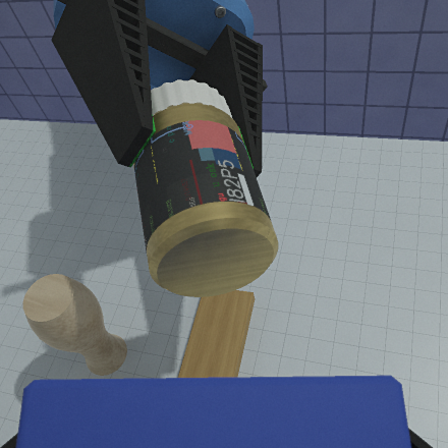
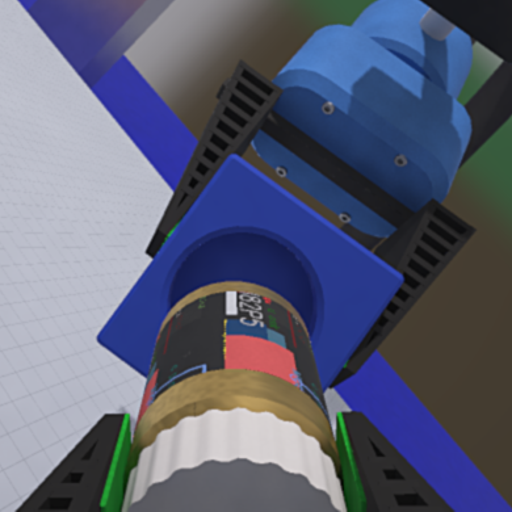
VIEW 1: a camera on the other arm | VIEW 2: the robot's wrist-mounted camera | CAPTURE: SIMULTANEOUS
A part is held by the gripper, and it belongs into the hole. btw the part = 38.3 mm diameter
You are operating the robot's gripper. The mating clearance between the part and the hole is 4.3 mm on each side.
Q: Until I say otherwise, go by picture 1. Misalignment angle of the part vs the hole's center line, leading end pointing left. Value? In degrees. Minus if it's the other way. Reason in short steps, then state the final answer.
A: Leading end at [216, 266]
50 mm back along its center line: [187, 148]
If it were straight, that would be at [214, 120]
The difference has a component of 28.7 px left
At about 2.96 px/mm, that's 28.7 / 2.96 = 9.7 mm
Its tail end leans asin(9.7 / 50) = 11° that way, so its leading end points right
=> -11
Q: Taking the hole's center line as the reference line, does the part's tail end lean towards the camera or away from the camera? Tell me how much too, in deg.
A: 14° away
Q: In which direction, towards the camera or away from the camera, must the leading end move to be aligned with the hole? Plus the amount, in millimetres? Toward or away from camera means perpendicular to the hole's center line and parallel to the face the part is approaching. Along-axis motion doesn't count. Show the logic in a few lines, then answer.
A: Leading end at [216, 266], hole at [222, 392]
Gap along the axis ≈ 35.2 mm
Pushed straight in, it lands at [217, 393]
Its miss has a component of 1.6 px away from the camera
Scale that way ≈ 0.28 px/mm
Offset = 1.6 / 0.28 = 5.7 mm
=> 5.7 mm towards
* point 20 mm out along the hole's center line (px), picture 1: [221, 313]
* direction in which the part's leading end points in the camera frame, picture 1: [0.20, 0.80, -0.57]
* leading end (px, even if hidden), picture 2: [233, 349]
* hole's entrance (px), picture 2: [242, 308]
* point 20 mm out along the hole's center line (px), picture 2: [242, 318]
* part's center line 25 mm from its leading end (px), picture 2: [233, 408]
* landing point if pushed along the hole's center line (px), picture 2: [234, 326]
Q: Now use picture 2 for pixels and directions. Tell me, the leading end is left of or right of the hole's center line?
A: left
